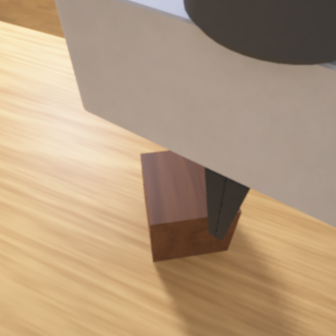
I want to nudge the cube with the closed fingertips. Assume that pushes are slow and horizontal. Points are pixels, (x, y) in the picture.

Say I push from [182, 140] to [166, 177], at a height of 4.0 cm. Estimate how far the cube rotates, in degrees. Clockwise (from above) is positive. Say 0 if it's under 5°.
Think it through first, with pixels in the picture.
In the picture, it goes mostly down.
The center of mass is at [185, 203]. Projected to the push's height, it's at [186, 196].
The push's line passes left of the center of mass.
Pushing down, left of the center of mass, turns it counterclockwise.
Answer: -17
